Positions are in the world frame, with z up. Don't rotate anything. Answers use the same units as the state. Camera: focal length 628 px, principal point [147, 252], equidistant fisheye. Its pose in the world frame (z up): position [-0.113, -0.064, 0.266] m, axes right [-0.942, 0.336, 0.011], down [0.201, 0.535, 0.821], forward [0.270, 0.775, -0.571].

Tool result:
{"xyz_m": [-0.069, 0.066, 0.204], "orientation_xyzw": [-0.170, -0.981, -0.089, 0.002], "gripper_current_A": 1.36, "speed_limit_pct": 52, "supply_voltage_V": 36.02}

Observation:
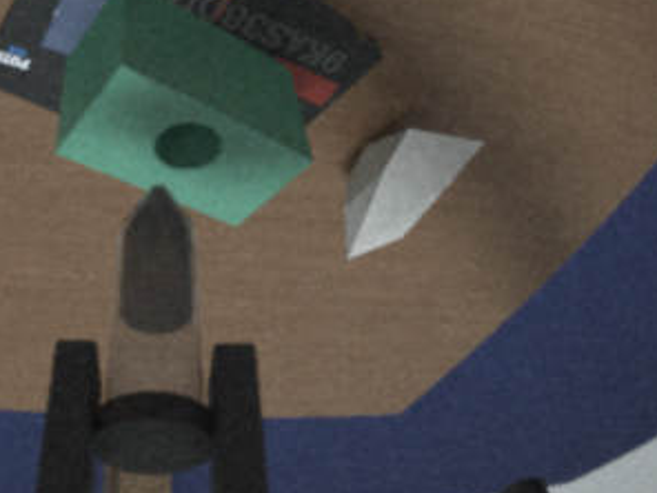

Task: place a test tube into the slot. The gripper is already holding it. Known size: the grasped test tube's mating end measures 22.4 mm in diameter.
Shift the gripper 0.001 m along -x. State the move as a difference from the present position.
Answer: [-0.001, 0.000, 0.000]
